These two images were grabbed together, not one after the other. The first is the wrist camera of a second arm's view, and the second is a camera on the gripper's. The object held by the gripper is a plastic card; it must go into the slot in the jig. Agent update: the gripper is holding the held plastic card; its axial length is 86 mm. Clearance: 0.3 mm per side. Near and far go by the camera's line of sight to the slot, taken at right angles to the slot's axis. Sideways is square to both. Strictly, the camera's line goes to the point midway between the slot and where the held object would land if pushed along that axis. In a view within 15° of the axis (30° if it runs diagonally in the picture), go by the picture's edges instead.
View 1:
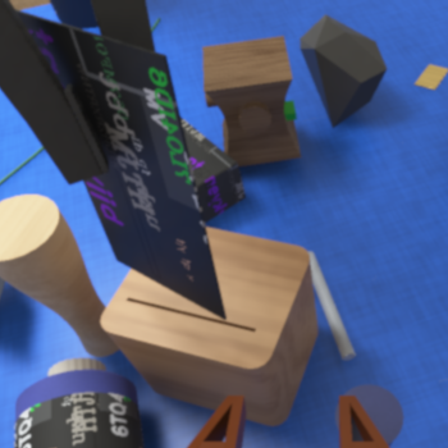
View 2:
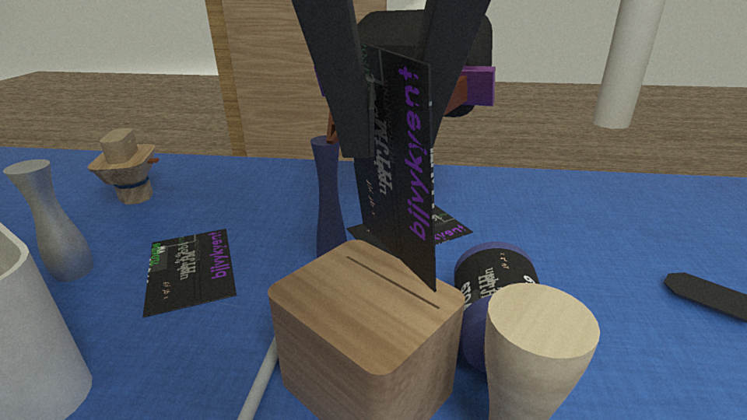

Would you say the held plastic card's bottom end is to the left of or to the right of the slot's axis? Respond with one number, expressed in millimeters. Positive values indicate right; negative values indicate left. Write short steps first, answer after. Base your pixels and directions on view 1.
Tip at (168, 288), slot at (189, 314)
Gap along the axis ≈ 15.8 mm
Pushed straight in, it lands at (181, 312)
Its miss has a component of 6.3 px left
Scale that way ≈ 2.68 px/mm
Offset = 6.3 / 2.68 = 2.4 mm
=> -2.4
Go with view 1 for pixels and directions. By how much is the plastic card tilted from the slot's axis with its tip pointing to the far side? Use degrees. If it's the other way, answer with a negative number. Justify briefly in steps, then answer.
If it were straight, the plastic card would be seen about 40° from end-on
It's seen about 47° from end-on
Its back end leans 47 - 40 = 7° to the far side, so its tip points to the near side
=> -7
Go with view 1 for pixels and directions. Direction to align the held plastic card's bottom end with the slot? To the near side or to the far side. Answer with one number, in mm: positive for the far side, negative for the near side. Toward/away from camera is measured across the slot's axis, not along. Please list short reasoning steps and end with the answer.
View 1: tip at (168, 288), slot at (189, 314)
View 2: tip at (395, 254), slot at (389, 280)
Let g be the gap along the axis, d the offset away from view 1's camera, and s the offset to the right in view 1
s ≈ -2.3 mm
In view 1 it looks 11.5 mm out along the axis: 0.6 g + 0.8 d + 0.01 s = 11.5
In view 2 it looks 10.8 mm out along the axis: 0.78 g - 0.62 d - 0.08 s = 10.8
Solving: g = 15.7 mm, d = 2.6 mm
=> -2.6
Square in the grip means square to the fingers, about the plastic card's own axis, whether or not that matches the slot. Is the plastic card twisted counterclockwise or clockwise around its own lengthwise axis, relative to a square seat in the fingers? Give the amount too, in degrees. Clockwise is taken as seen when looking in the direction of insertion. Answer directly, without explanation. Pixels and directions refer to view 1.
32 deg counterclockwise
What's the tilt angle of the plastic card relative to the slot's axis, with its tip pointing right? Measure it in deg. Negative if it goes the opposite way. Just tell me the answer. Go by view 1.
-7
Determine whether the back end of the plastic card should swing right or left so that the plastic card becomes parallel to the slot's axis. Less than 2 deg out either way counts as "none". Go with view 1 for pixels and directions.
Left
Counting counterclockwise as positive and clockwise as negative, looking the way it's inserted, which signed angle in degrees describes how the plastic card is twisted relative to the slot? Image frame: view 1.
-16°
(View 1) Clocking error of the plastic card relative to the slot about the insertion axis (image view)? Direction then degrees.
CW 16 deg
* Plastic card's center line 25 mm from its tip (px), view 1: (150, 234)
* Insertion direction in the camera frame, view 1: [0.06, 0.55, 0.83]
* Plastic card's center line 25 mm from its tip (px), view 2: (391, 207)
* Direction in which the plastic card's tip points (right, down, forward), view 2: [0.10, 0.80, 0.59]
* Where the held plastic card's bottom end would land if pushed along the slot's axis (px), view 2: (394, 283)
